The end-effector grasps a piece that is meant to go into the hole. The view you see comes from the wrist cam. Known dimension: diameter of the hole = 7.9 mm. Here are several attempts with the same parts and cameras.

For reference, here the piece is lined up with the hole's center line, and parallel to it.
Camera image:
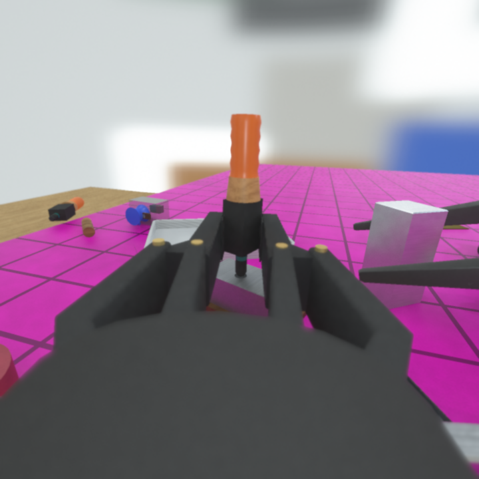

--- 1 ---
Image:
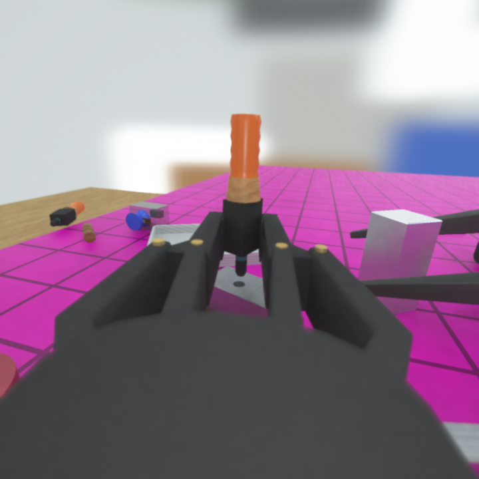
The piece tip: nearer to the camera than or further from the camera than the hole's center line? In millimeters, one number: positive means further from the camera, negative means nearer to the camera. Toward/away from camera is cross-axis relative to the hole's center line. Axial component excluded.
-1.2
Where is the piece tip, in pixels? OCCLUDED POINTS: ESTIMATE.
[240, 274]
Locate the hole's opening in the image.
[239, 284]
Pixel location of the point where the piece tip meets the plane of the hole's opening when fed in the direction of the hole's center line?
[240, 285]

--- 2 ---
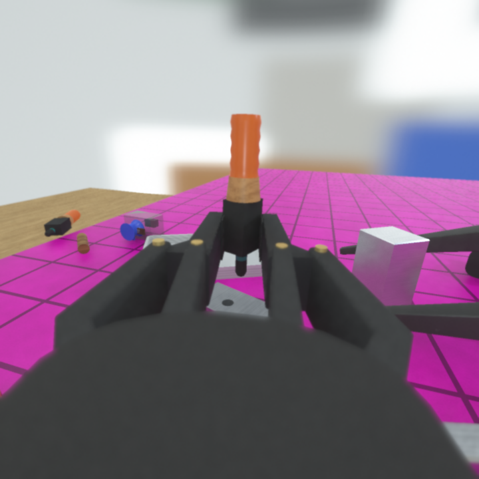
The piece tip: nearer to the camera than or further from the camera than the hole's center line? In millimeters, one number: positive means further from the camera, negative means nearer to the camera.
1.9
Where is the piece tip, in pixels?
[240, 274]
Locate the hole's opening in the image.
[227, 302]
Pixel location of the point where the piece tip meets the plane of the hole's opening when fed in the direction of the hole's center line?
[239, 301]

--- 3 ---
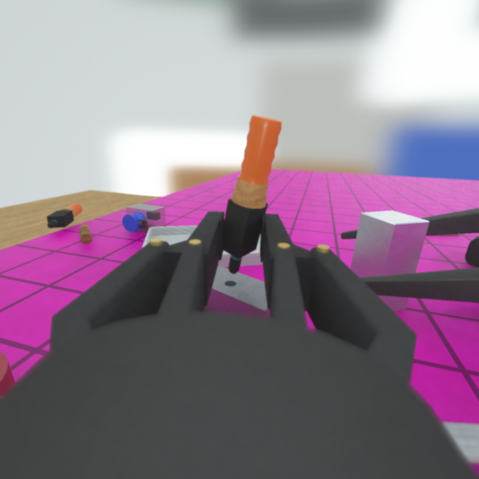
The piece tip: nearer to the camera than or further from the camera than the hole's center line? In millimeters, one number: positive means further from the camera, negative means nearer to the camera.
-0.6
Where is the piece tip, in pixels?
[233, 271]
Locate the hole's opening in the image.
[230, 283]
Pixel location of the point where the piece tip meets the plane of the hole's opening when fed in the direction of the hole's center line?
[232, 284]

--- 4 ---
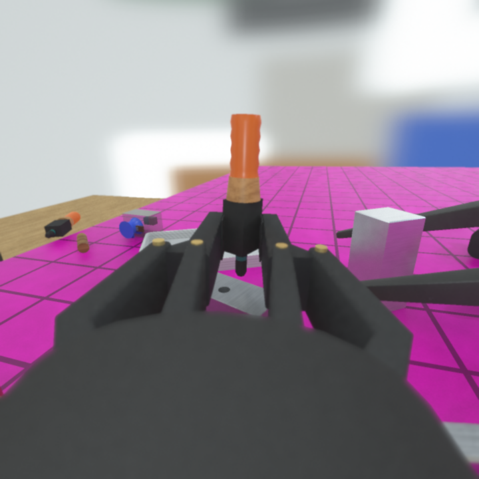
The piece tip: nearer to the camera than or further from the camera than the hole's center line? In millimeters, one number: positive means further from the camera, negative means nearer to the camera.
-0.8
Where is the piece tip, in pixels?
[240, 274]
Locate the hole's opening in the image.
[224, 289]
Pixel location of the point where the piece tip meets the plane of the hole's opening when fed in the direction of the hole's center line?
[241, 289]

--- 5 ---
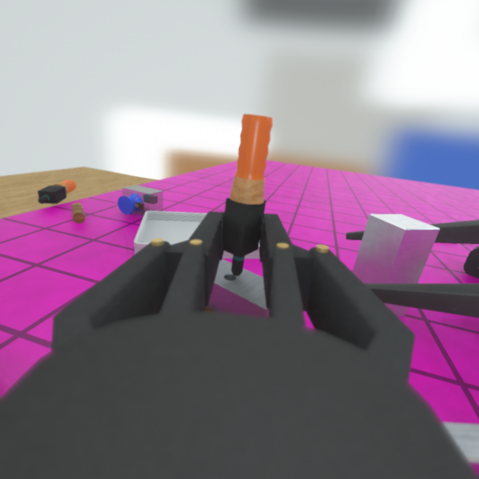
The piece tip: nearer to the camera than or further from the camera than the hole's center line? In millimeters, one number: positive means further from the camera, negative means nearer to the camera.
2.1
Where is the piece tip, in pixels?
[236, 274]
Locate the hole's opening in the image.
[230, 277]
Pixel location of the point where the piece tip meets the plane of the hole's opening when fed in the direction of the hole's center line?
[236, 276]

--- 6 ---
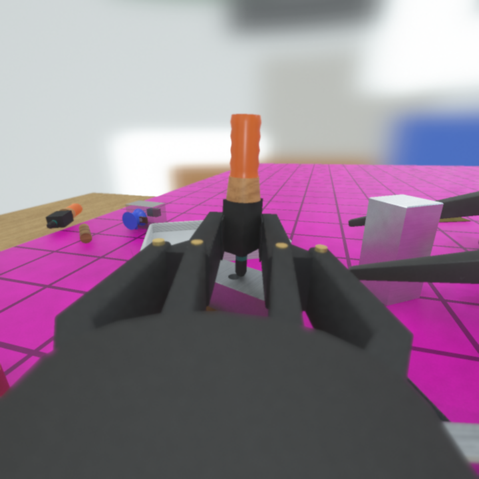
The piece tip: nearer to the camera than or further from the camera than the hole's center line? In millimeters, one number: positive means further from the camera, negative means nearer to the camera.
1.9
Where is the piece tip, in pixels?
[240, 274]
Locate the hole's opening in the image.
[234, 276]
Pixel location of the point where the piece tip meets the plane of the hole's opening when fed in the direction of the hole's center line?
[240, 275]

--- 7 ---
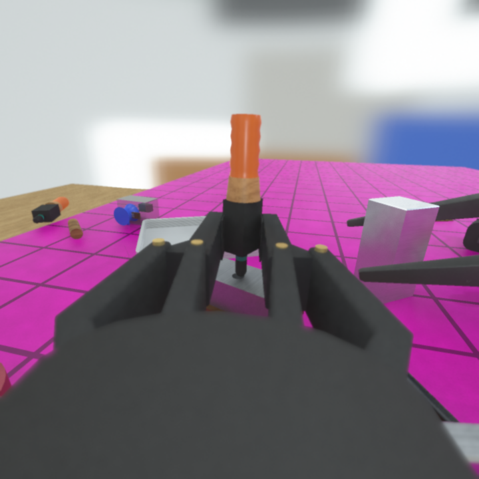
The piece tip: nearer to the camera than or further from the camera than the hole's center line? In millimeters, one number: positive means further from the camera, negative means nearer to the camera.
1.2
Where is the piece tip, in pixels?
[240, 274]
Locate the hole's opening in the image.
[238, 275]
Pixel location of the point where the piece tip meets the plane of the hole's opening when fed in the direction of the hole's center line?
[240, 275]
